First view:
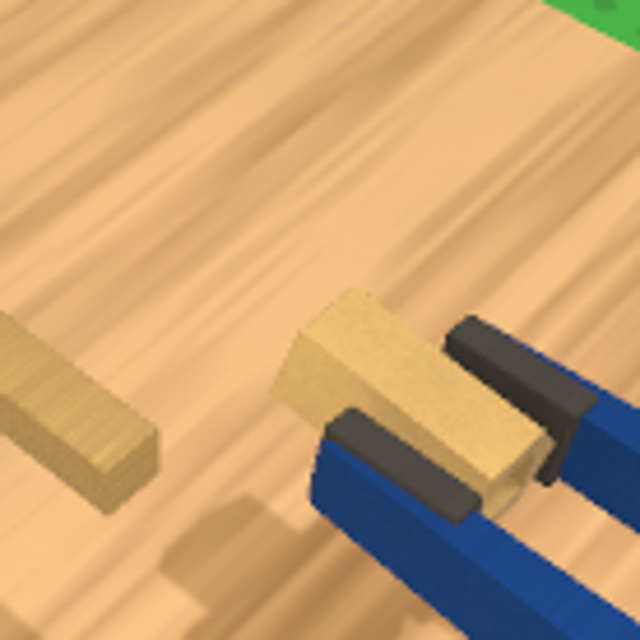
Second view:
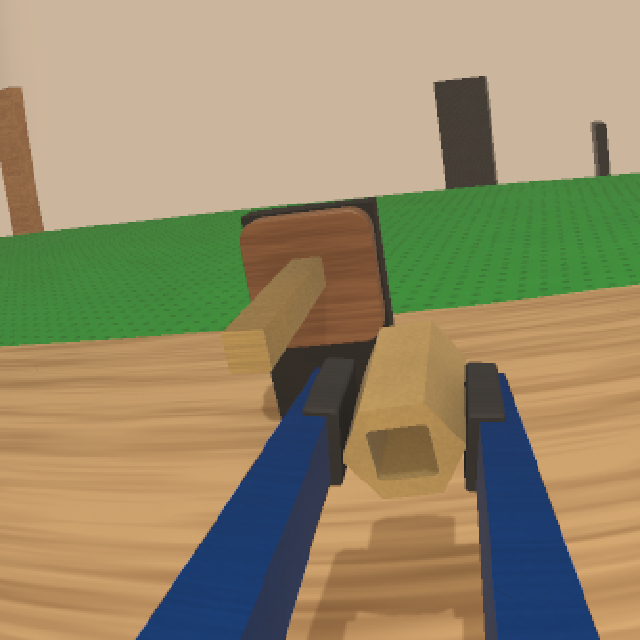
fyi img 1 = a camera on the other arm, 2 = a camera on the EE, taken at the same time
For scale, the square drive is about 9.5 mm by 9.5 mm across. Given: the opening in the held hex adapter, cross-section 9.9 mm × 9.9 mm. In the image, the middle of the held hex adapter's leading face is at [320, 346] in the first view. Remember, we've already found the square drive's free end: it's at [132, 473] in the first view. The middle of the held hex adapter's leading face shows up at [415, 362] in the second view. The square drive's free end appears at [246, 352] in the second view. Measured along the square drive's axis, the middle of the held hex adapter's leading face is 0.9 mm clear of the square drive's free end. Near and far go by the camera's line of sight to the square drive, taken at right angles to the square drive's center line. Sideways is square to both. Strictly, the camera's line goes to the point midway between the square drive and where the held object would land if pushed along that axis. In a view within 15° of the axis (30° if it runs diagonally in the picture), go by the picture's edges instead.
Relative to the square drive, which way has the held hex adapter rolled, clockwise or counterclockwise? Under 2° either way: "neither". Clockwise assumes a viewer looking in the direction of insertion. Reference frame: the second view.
Counterclockwise
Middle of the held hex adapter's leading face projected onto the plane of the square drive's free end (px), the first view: [315, 342]
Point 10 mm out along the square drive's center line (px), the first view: [193, 520]
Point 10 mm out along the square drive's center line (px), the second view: [231, 371]
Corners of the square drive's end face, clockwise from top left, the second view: [220, 332], [263, 329], [272, 371], [230, 374]
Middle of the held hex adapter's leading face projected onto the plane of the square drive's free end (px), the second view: [415, 360]
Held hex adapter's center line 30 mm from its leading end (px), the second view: [403, 449]
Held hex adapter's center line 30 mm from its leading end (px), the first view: [497, 485]
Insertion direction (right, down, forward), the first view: [-0.73, -0.56, 0.40]

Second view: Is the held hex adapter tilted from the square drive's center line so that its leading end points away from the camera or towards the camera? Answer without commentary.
Towards

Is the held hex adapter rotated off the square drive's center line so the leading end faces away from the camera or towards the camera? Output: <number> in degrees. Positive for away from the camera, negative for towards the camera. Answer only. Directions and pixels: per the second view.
-4

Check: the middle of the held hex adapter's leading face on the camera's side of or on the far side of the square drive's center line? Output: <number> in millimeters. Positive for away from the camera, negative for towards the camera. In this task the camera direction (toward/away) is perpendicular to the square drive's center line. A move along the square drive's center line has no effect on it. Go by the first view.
22.1

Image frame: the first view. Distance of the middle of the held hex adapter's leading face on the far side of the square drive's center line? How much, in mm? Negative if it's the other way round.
22.1
